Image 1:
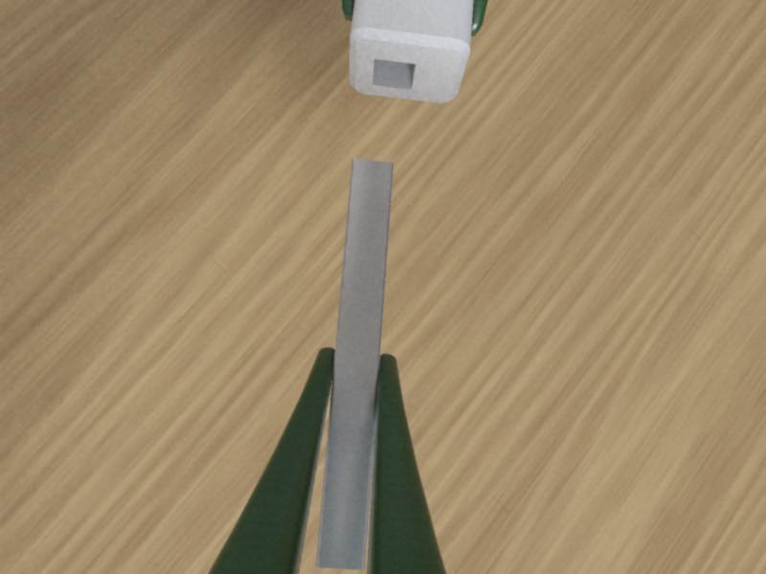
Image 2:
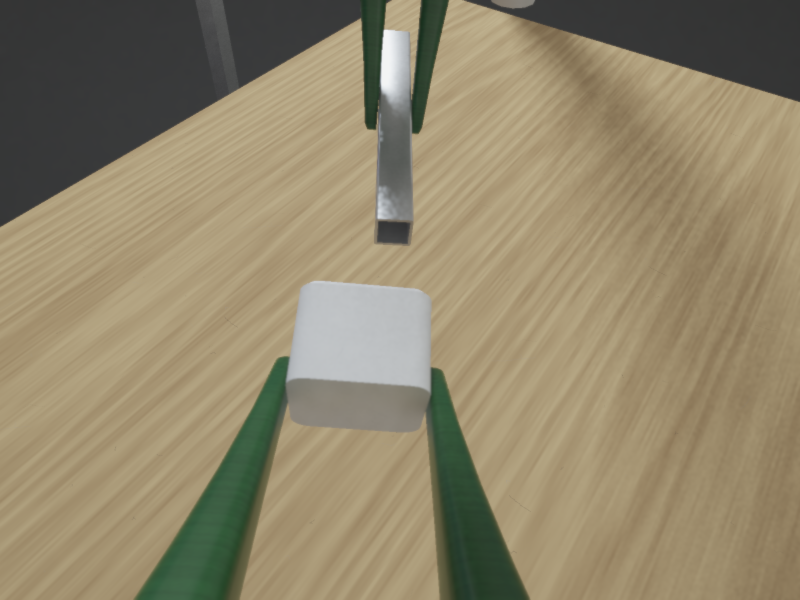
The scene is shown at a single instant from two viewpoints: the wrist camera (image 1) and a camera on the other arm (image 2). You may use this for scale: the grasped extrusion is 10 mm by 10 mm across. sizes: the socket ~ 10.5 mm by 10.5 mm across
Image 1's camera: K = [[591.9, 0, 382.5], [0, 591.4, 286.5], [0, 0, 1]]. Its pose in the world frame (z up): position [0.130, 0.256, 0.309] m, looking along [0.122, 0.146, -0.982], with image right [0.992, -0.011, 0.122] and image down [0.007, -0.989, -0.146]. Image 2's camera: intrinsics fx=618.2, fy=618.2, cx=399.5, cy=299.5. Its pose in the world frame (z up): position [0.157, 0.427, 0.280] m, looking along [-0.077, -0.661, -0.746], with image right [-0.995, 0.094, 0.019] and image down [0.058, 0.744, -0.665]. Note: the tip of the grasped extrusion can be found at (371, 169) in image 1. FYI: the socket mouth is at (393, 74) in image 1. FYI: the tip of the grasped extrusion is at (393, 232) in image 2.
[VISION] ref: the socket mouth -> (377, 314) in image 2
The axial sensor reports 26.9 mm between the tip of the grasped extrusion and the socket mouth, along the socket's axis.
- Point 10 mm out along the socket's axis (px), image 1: (389, 108)
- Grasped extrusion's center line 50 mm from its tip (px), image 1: (355, 372)
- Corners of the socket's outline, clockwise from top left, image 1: (374, 58), (416, 64), (411, 89), (372, 85)
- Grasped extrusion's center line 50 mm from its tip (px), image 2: (394, 114)
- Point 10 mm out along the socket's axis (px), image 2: (380, 280)
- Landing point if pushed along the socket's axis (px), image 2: (388, 318)
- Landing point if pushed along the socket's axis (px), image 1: (382, 77)
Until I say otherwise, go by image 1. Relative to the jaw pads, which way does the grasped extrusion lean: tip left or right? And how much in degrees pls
Left, 2 deg
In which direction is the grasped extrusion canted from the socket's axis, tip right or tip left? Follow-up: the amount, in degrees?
Left, 2 deg
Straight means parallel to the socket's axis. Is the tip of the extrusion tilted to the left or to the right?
The tip is tilted to the left.
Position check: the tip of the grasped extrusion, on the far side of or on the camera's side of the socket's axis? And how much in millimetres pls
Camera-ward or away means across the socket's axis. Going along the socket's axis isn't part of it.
Far side, 1.6 mm
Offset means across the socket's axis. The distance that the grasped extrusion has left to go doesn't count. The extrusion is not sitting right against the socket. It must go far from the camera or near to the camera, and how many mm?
Near to the camera, by 1.6 mm.
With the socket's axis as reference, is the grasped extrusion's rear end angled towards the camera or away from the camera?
Away
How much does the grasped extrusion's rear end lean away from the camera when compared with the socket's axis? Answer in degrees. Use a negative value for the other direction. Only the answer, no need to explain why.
3
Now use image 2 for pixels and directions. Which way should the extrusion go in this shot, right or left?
It should go left.
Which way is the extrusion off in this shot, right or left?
It's off to the right.
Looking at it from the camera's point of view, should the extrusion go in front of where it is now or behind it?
front
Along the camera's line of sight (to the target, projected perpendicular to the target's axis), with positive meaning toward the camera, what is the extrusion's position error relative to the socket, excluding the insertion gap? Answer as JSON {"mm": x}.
{"mm": -1.7}
